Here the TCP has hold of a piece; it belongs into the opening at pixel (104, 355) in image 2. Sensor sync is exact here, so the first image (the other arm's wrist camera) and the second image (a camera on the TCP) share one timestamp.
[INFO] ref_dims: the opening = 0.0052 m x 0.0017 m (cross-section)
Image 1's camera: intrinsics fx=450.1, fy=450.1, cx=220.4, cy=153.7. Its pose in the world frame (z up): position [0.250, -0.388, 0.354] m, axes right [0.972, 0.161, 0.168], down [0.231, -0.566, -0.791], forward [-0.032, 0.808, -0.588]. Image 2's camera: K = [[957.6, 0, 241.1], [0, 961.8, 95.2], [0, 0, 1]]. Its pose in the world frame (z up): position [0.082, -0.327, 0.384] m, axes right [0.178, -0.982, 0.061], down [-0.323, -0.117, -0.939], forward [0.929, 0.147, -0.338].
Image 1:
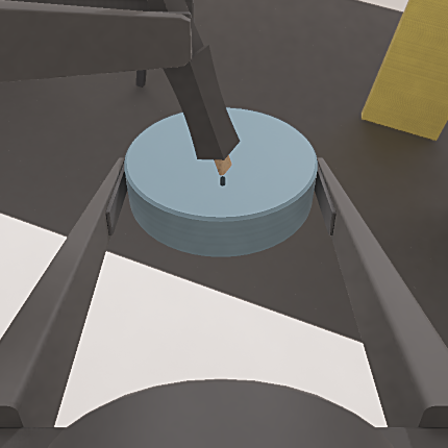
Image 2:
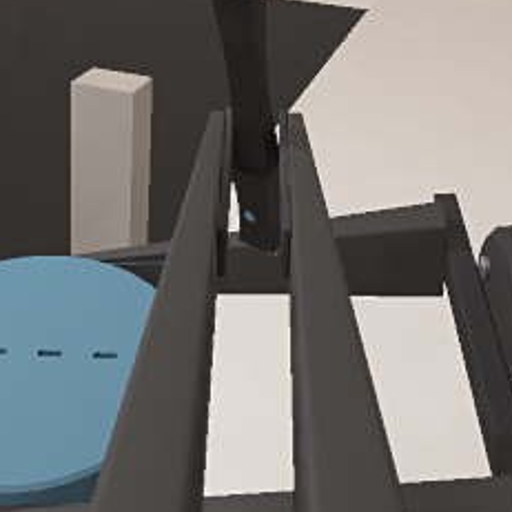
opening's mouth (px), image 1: [222, 181]
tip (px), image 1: [225, 169]
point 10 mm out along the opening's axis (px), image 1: [222, 156]
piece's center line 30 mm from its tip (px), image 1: [181, 44]
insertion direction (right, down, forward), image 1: [0.00, 0.82, 0.57]
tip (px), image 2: [266, 249]
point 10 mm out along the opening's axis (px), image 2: [103, 319]
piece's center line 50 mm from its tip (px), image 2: [247, 70]
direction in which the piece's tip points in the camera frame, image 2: [0.08, 0.69, 0.72]
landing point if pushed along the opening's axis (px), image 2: [260, 359]
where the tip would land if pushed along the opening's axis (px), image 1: [225, 259]
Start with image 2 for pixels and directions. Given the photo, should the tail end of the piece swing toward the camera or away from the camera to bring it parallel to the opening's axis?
away
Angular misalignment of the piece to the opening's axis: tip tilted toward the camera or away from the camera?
away
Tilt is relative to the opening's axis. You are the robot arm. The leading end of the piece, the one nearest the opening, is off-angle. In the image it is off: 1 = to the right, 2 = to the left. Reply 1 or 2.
1
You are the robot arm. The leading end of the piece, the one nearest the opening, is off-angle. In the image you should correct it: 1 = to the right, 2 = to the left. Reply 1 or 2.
2
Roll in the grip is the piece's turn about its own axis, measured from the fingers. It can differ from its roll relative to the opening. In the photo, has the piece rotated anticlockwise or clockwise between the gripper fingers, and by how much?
It has rotated 28° clockwise between the fingers.
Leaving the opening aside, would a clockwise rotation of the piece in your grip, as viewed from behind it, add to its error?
Yes
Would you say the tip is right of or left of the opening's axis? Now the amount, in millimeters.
right, 33.1 mm
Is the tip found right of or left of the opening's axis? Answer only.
right
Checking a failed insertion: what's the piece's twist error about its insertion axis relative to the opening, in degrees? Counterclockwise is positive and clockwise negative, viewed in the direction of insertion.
-29°
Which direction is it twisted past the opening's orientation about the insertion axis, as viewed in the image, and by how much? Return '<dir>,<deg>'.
clockwise,29
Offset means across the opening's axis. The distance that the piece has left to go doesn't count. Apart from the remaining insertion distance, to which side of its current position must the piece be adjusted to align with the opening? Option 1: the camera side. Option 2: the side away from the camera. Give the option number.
2
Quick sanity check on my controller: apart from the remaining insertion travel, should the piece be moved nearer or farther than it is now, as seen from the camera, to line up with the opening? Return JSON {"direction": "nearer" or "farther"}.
{"direction": "farther"}
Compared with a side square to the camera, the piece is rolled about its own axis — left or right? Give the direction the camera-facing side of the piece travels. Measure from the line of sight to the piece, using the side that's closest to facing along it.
left
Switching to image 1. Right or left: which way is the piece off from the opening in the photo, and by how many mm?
Right, 0.8 mm
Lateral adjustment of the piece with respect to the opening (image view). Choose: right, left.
Left
